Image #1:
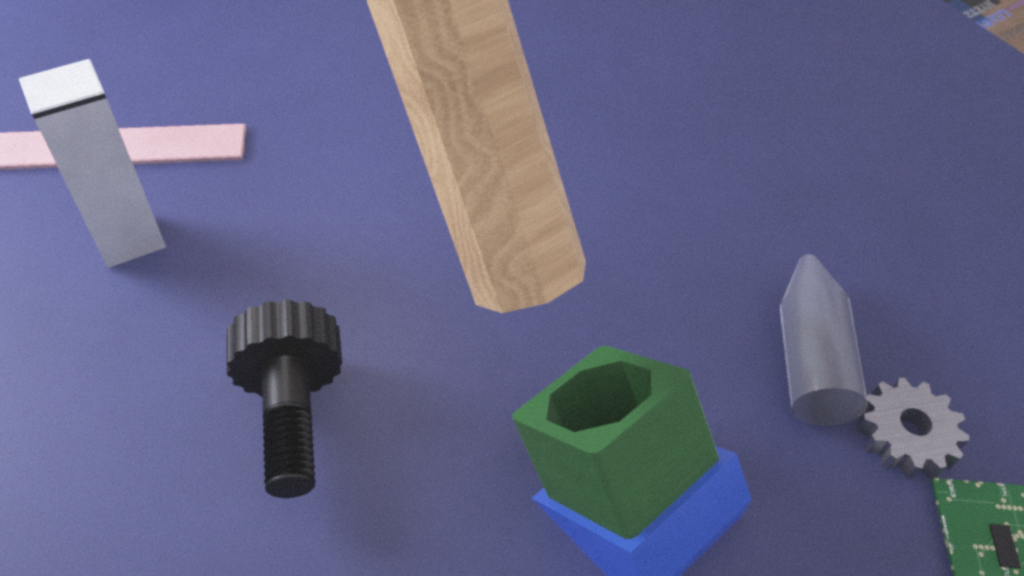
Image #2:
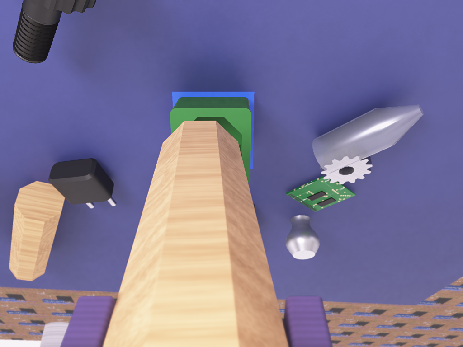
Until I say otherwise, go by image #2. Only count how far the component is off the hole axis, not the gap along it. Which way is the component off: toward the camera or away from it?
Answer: Toward the camera, 7.6 mm.
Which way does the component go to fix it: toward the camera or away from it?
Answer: Away from the camera, 7.6 mm.
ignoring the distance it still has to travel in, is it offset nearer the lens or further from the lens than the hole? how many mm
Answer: nearer the lens, 7.6 mm
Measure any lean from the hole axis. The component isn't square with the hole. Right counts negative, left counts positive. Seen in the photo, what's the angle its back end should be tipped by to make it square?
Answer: 4°
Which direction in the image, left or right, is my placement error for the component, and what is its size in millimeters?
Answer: Left, 4.1 mm
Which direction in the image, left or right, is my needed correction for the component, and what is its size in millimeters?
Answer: Right, 4.1 mm
